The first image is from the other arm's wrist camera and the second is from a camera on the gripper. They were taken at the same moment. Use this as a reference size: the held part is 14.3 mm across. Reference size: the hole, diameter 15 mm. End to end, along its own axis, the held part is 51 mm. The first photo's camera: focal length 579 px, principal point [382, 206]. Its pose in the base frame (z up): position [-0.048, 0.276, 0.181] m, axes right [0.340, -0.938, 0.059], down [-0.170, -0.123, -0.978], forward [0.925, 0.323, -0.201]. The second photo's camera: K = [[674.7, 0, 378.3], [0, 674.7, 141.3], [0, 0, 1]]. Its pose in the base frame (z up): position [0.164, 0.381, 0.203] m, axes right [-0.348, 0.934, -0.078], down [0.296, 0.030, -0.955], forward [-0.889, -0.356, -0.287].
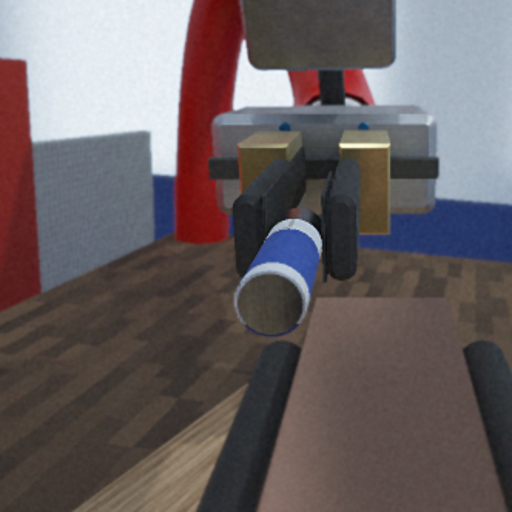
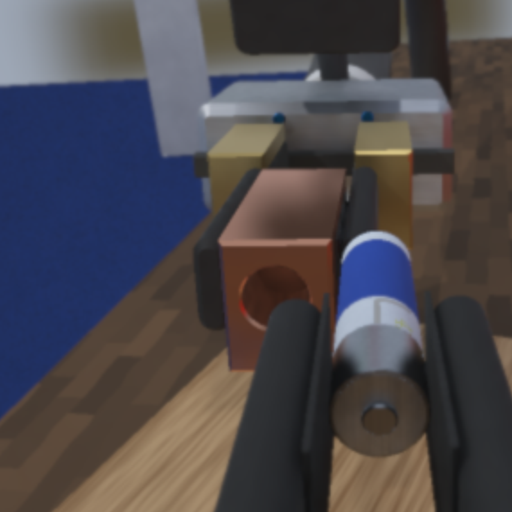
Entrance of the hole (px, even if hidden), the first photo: [384, 360]
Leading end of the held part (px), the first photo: [270, 304]
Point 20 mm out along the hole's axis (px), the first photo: [384, 315]
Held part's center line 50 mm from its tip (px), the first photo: [299, 231]
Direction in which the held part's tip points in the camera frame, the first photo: [0.02, 0.24, -0.97]
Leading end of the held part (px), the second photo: [376, 262]
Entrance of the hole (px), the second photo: [275, 299]
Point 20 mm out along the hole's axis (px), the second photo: [258, 348]
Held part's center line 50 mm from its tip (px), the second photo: [379, 415]
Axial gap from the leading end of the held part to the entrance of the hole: 3.7 mm
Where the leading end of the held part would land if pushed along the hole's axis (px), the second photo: [376, 255]
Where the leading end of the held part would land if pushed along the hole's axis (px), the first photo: [266, 312]
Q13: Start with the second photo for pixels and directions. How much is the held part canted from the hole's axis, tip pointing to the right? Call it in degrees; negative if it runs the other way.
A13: -1.3
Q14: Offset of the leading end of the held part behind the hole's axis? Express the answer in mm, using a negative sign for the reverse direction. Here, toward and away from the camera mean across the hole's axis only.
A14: -14.6
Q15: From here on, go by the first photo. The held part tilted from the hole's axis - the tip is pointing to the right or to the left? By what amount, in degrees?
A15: Right, 1.2°
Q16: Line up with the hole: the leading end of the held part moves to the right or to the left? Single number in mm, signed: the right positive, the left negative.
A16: 24.0
